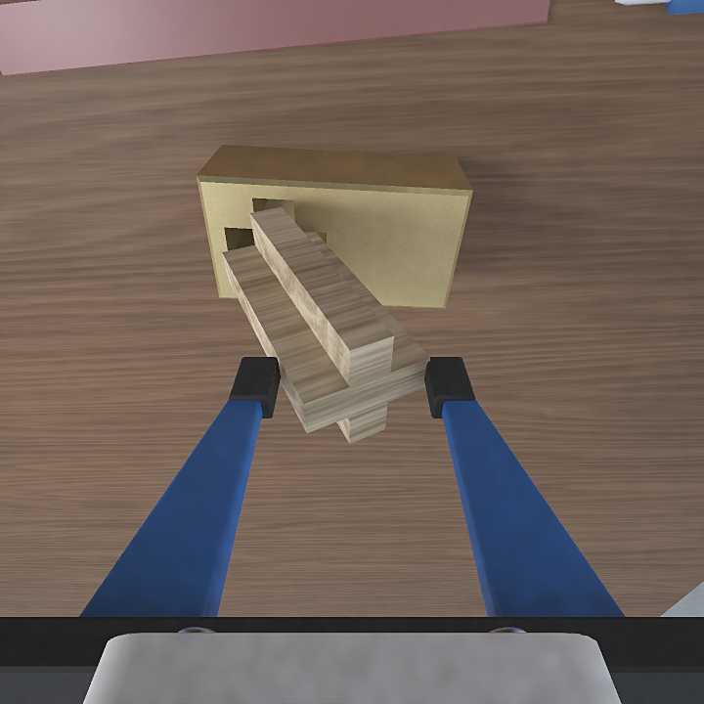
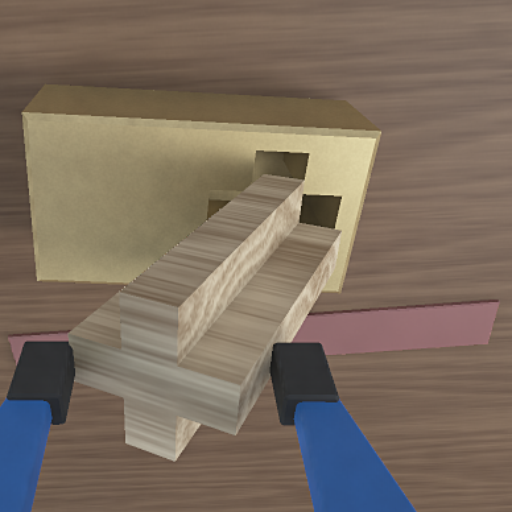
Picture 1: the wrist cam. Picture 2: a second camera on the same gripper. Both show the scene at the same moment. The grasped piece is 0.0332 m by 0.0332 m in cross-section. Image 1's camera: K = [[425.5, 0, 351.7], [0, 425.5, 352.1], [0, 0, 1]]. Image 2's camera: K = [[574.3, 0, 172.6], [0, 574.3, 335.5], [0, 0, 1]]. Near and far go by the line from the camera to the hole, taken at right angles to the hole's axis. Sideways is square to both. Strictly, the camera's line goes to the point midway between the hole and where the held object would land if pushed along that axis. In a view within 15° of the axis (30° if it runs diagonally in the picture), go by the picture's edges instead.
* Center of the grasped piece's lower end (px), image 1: (272, 255)
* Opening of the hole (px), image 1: (276, 248)
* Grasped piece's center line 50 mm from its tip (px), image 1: (331, 339)
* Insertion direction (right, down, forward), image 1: [0.02, -0.66, 0.75]
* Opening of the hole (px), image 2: (272, 217)
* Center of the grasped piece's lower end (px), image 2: (276, 237)
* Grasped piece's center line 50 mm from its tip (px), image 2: (201, 323)
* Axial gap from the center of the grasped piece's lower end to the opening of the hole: 9.3 mm
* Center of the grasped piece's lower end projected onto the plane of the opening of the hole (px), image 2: (271, 223)
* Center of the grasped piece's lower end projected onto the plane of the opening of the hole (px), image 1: (276, 243)
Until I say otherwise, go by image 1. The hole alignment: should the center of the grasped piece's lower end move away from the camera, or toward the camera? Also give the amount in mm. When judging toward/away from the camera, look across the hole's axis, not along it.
Away, 1.9 mm
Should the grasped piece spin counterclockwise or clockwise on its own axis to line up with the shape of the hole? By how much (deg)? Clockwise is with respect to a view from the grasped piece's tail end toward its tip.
Clockwise, 3°
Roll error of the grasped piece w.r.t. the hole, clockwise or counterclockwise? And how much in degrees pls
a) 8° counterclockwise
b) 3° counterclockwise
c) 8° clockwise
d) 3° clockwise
b
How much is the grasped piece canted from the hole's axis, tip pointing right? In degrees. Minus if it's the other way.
-26
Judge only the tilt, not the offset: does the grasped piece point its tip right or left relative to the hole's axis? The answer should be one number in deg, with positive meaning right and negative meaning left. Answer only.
-26
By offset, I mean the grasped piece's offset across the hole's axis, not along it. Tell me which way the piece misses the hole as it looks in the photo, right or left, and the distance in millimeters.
Left, 0.7 millimeters
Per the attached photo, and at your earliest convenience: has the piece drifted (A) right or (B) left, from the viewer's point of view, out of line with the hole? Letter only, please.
B
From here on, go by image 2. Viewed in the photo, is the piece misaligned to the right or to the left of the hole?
Left
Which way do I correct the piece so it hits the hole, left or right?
right
